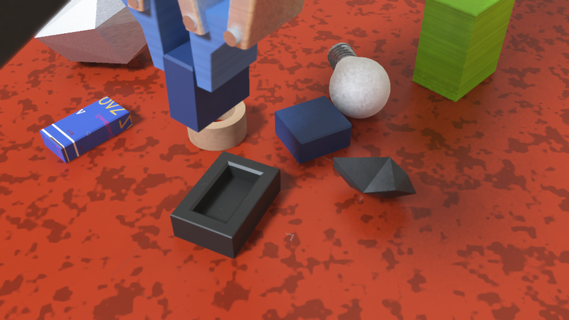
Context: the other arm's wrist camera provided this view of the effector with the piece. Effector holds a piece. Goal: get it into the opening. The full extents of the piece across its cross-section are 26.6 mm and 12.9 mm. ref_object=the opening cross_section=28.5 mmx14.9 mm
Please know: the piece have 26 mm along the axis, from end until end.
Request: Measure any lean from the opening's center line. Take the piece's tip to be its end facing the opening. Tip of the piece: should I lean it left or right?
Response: Right.
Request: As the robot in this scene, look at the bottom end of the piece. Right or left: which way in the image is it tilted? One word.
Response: left
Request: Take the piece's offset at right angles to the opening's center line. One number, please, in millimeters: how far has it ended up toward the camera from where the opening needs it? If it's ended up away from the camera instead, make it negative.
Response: -0.9 mm
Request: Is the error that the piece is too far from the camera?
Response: Yes
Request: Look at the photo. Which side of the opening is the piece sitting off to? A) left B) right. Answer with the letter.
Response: A
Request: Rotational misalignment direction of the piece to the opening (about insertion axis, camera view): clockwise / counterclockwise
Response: clockwise
